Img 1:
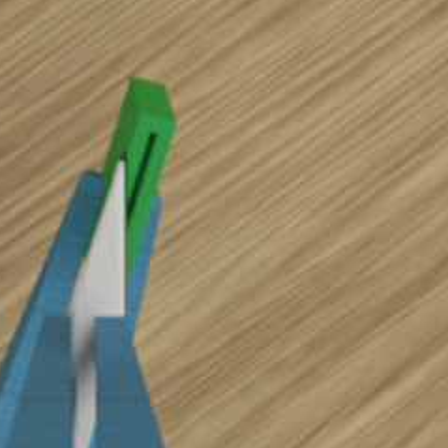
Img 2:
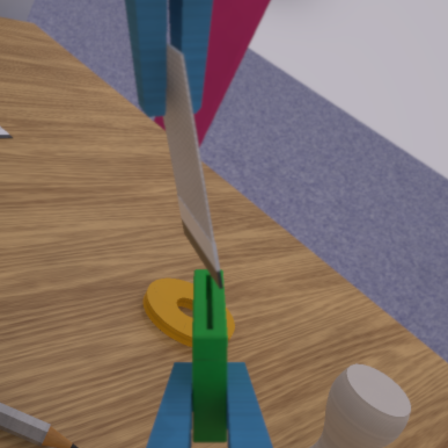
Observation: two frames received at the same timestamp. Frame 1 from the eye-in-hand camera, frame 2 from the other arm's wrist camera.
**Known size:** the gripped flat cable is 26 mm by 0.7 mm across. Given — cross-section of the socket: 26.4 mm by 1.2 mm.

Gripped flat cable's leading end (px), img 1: [125, 225]
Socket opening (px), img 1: [131, 205]
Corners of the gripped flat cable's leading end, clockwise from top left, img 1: [122, 153], [127, 153], [127, 295], [123, 295]
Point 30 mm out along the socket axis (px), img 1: [142, 281]
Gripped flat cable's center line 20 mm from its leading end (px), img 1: [106, 288]
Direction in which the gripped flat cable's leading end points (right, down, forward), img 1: [0.16, -0.28, 0.95]
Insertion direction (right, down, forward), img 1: [-0.02, -0.20, 0.98]
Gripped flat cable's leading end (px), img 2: [202, 258]
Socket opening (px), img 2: [209, 299]
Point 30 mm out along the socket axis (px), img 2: [209, 163]
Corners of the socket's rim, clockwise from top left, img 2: [205, 273], [211, 273], [212, 329], [206, 329]
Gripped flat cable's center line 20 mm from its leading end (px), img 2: [186, 172]
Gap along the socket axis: 9.3 mm
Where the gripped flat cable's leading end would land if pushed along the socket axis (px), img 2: [202, 299]
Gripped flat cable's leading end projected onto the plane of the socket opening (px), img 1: [122, 204]

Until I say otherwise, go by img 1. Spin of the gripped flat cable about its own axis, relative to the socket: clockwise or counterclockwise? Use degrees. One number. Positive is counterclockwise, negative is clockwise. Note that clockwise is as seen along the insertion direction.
+16

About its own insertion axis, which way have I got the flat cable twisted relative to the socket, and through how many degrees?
Counterclockwise, through 16 degrees.

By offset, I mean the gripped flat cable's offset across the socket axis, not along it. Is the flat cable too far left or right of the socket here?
left

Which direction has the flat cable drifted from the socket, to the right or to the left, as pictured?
It has drifted to the left.

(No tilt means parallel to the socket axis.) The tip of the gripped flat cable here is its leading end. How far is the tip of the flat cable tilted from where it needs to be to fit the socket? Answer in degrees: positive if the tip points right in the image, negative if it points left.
+11°

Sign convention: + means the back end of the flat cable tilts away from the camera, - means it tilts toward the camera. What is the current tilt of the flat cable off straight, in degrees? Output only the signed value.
+3
